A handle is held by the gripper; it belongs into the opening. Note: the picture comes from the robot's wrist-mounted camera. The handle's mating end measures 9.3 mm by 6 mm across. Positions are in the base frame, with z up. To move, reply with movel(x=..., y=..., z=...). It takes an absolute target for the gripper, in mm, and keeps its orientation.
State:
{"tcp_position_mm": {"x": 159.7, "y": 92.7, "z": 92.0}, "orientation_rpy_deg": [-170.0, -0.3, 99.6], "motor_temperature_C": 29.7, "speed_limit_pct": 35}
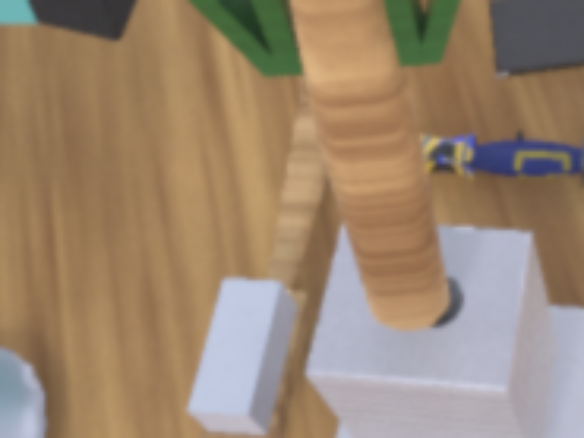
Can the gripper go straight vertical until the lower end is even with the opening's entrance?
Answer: movel(x=159.7, y=92.7, z=91.6)
